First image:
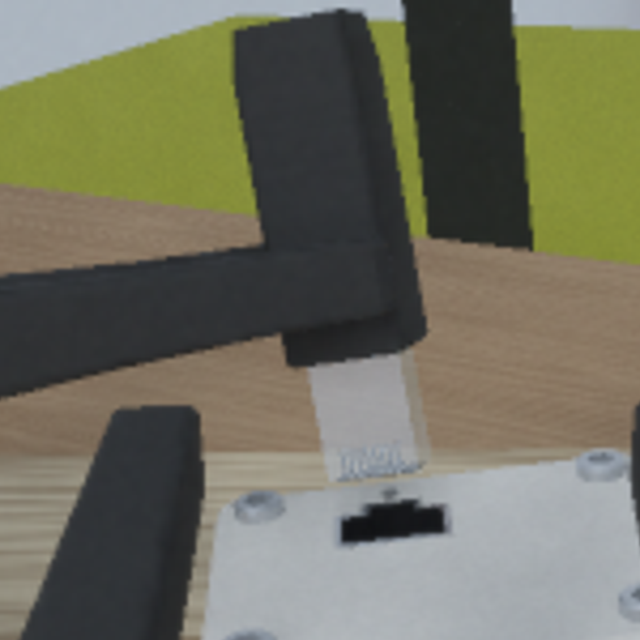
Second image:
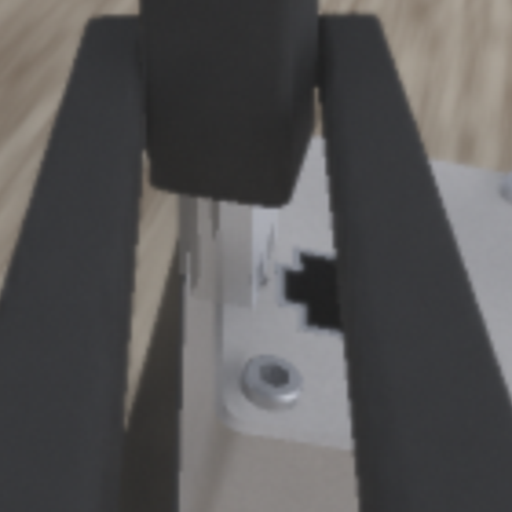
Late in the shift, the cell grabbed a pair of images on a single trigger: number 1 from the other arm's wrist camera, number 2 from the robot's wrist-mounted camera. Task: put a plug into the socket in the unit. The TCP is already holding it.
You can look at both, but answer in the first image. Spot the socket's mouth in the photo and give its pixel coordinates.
(392, 525)

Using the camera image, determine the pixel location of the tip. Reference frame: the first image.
(381, 472)

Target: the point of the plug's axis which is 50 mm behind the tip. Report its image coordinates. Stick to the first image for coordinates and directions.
(306, 64)

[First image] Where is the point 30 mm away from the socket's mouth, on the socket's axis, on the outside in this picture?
(361, 284)

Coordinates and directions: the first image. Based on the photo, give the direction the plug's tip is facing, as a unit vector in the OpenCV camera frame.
[0.17, 0.97, 0.16]

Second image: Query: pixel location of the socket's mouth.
(334, 293)

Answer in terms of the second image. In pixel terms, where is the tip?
(235, 267)

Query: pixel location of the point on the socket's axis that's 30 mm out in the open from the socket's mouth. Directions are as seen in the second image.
(415, 63)

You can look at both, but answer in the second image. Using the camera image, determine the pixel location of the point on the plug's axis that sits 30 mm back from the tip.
(233, 31)

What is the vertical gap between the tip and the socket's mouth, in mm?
1.9 mm

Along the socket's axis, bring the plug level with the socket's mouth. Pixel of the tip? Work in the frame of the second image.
(231, 280)

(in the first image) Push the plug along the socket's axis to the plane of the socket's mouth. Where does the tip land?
(382, 485)

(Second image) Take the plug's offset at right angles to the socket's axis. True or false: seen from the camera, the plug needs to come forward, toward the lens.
False

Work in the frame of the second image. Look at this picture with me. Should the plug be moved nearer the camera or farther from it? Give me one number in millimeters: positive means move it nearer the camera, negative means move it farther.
-3.7 mm

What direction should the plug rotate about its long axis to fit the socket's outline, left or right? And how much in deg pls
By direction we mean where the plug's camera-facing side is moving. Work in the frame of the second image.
right, 14.4 degrees

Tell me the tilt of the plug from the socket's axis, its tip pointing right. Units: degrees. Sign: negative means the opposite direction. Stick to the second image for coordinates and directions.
12.6

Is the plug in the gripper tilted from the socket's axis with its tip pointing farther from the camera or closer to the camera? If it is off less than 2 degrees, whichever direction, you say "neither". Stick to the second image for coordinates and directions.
farther

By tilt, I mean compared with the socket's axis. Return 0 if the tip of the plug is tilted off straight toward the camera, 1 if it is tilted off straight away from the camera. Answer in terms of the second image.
1

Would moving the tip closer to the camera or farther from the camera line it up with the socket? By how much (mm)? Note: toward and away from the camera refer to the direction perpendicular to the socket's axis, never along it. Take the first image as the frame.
closer, 11.6 mm

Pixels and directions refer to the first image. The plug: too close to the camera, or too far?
Too far
